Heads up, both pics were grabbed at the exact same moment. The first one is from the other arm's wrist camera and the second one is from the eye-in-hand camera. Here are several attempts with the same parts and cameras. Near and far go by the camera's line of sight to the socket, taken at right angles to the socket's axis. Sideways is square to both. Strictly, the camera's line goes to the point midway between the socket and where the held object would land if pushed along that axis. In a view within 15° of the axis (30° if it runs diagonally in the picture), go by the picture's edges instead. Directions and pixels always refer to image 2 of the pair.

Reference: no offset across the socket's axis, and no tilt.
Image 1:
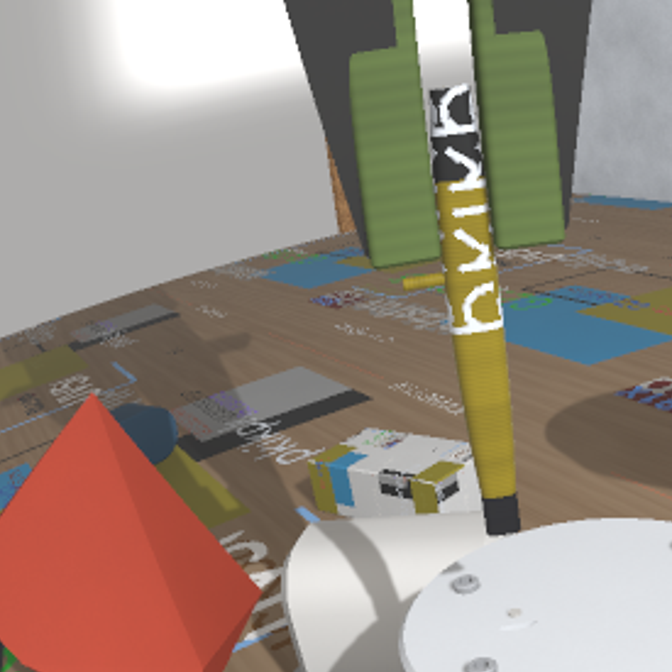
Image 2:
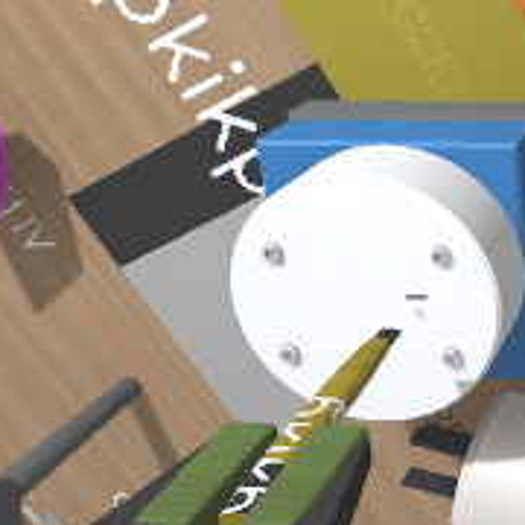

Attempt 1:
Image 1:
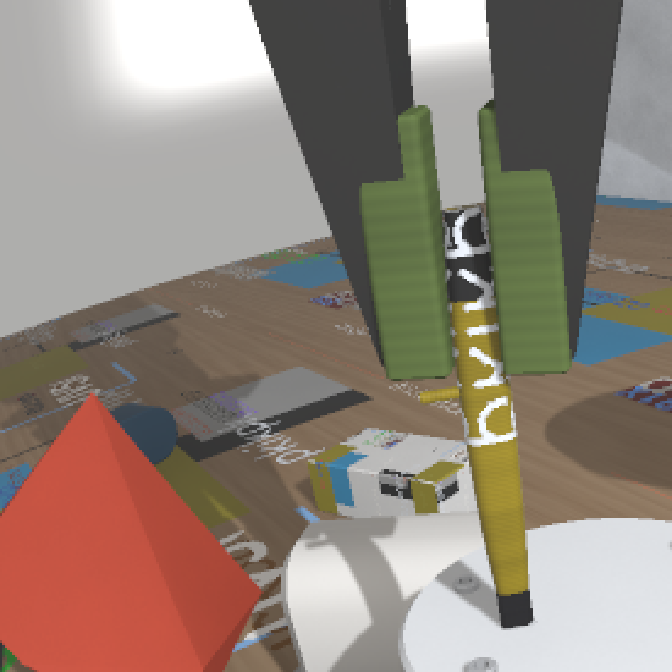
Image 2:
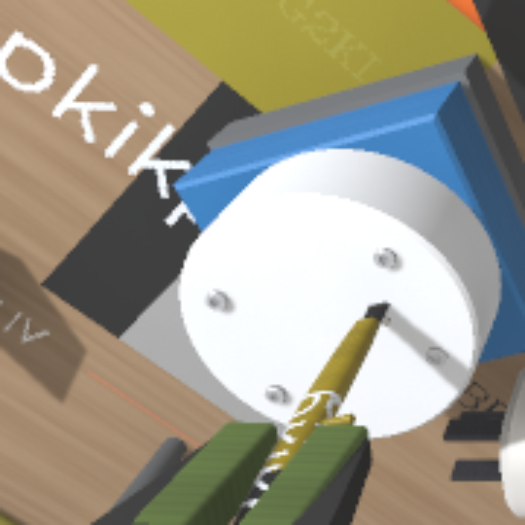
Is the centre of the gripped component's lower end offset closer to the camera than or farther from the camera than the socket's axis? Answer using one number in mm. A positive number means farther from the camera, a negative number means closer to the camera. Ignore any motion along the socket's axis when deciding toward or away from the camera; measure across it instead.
0.0
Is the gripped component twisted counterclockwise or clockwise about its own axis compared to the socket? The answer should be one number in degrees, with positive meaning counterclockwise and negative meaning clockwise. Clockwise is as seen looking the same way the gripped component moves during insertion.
0
